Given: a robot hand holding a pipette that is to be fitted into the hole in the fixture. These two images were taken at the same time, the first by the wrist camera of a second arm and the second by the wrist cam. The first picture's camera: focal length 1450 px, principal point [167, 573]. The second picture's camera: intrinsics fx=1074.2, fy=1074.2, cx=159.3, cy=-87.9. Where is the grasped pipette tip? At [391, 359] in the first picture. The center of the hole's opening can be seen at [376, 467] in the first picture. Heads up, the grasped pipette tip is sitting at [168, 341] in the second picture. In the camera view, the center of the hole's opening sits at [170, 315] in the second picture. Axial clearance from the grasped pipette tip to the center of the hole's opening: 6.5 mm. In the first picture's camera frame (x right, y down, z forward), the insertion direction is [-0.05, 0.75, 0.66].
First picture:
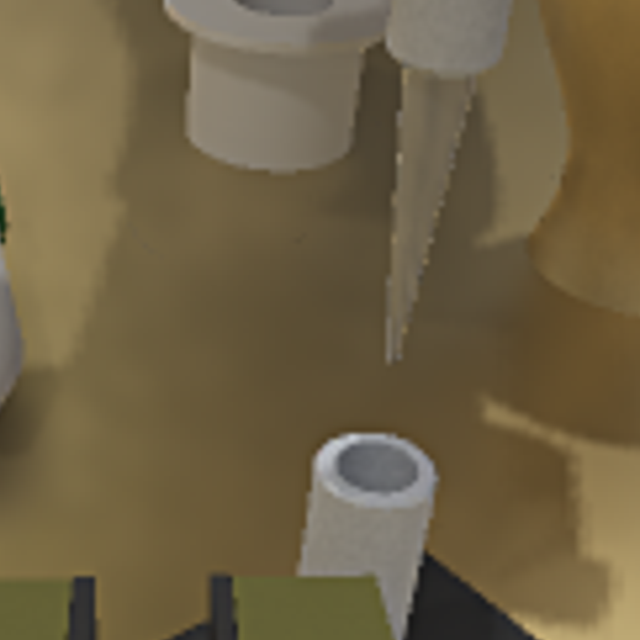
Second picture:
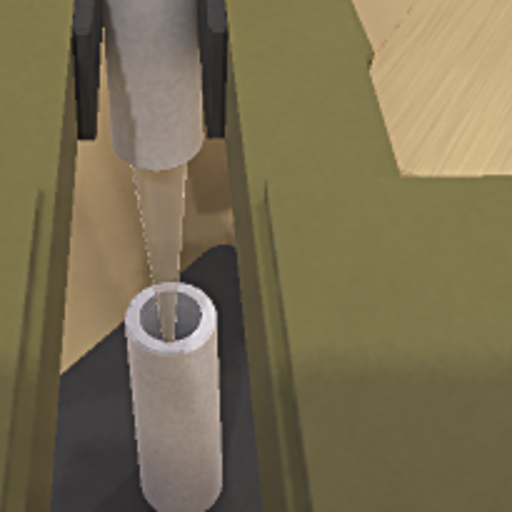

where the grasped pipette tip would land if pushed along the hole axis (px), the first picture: [381, 412]

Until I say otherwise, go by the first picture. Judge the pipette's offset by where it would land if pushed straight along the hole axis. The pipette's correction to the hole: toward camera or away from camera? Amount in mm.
Toward camera, 9 mm.

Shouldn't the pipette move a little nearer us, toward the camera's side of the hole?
Yes

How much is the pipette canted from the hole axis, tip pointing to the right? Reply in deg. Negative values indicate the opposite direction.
1
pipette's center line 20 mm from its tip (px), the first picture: [422, 173]
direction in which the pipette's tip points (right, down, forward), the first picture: [-0.04, 0.74, 0.67]
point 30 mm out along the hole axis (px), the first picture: [428, 183]
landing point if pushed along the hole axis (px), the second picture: [171, 377]
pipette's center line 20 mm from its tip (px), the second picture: [162, 218]
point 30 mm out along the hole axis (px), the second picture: [158, 139]

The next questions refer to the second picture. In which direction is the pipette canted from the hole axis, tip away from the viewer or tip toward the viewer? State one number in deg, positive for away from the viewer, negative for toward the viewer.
-1
